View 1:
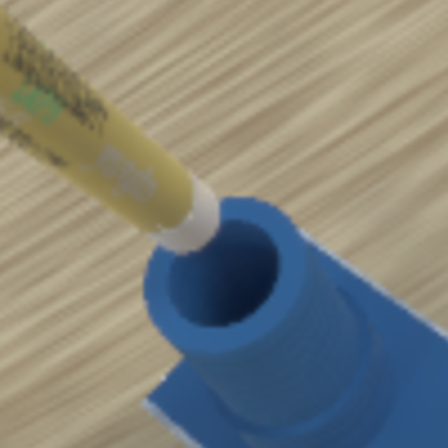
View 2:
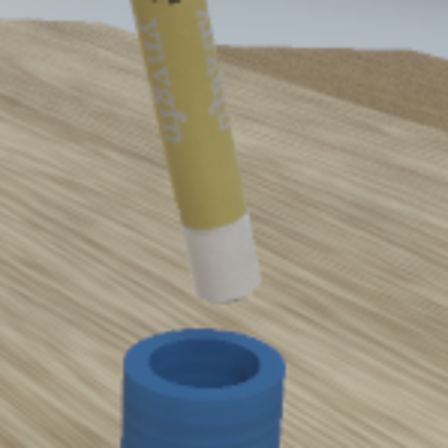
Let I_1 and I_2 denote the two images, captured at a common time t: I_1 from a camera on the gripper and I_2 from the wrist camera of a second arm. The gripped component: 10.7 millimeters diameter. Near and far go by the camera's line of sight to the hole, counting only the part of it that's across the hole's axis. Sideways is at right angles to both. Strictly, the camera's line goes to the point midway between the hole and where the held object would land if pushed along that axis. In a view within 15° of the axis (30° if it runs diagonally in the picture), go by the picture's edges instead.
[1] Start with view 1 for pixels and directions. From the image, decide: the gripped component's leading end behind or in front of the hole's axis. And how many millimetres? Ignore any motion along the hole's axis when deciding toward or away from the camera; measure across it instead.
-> Behind, 4 mm
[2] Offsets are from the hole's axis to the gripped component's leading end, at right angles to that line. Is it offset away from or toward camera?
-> Away
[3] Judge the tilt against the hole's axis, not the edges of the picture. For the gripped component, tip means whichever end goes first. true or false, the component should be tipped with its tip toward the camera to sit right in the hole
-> true
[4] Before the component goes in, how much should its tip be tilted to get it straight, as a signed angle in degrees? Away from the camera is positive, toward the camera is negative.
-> -13°
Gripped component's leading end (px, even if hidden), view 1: (187, 218)
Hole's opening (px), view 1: (223, 273)
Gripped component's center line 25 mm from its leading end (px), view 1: (131, 175)
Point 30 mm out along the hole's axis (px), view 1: (151, 181)
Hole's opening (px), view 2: (204, 362)
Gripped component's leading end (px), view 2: (229, 289)
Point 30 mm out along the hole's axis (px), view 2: (213, 187)
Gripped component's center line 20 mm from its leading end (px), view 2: (205, 177)
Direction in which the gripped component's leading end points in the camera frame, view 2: [0.14, 0.88, 0.46]
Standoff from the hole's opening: 12 mm
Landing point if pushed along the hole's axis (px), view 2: (225, 357)
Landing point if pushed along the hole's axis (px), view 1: (213, 253)
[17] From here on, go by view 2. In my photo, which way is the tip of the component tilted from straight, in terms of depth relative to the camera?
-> Away from the camera
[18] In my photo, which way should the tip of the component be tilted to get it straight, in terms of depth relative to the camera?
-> Toward the camera
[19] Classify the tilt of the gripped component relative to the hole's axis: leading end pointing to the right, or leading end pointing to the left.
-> Right
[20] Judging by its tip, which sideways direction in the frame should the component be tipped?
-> Left
